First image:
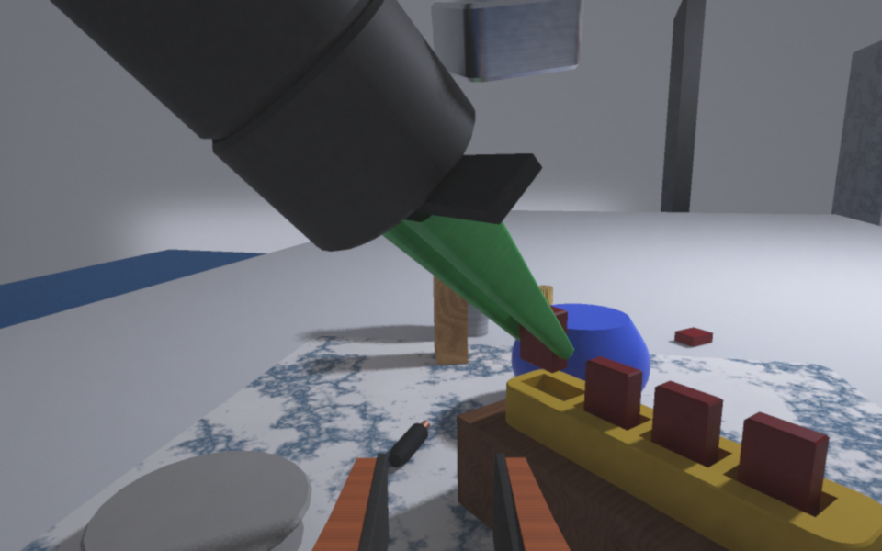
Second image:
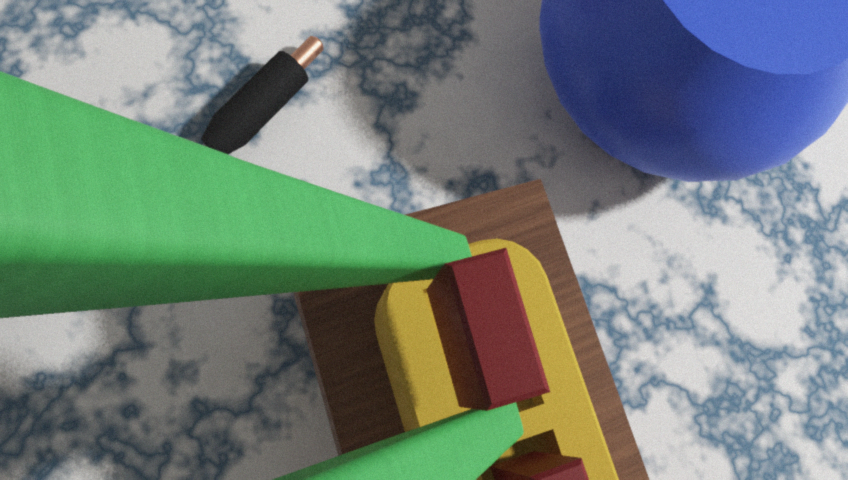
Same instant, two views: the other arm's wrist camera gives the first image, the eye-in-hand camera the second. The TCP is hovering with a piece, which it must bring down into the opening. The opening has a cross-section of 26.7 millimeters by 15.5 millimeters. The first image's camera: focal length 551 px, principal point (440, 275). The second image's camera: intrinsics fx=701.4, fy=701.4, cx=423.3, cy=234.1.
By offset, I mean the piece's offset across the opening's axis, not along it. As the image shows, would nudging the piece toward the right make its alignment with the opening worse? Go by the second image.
No
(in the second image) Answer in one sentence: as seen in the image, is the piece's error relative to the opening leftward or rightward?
Its error is leftward.
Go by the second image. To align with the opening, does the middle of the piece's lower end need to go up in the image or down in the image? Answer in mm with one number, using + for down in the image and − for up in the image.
-0.3
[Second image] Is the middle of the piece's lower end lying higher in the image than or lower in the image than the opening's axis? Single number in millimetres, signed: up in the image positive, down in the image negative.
-0.3
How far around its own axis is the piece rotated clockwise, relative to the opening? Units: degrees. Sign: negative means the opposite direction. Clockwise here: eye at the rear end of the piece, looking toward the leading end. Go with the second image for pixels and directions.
2
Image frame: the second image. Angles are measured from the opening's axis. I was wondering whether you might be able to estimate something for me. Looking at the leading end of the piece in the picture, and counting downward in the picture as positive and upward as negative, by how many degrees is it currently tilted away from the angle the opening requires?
-2°
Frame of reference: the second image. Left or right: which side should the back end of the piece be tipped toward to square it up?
Right
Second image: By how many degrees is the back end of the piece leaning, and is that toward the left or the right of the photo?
3°, toward the left.
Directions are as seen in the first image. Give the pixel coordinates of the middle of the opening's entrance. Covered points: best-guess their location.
(553, 386)
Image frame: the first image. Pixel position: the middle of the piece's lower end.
(543, 364)
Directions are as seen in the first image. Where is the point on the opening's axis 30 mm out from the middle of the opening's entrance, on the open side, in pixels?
(555, 322)
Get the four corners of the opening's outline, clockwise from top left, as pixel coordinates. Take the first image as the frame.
(520, 381), (544, 373), (588, 392), (563, 401)
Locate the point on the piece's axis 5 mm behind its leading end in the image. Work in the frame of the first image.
(543, 353)
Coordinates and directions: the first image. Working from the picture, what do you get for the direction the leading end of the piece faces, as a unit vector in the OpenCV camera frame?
[0.05, 0.96, 0.26]
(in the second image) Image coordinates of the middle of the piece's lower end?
(466, 340)
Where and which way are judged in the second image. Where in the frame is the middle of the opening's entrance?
(483, 346)
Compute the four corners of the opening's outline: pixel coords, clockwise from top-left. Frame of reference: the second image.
(422, 289), (498, 267), (544, 403), (466, 430)
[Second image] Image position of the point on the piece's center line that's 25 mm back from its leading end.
(495, 327)
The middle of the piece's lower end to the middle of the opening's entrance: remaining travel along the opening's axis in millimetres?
11.5 mm
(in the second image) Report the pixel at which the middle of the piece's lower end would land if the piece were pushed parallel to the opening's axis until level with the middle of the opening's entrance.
(453, 347)
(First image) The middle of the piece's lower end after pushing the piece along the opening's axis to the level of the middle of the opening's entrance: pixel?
(542, 388)
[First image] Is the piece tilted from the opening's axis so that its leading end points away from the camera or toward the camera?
away
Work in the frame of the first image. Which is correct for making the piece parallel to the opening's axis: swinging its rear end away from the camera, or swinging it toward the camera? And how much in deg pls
away, 3°
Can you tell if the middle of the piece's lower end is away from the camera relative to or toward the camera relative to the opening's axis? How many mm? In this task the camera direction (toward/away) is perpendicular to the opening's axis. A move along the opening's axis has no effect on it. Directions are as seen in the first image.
toward, 2.9 mm
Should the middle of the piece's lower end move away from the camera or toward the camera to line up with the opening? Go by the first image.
away
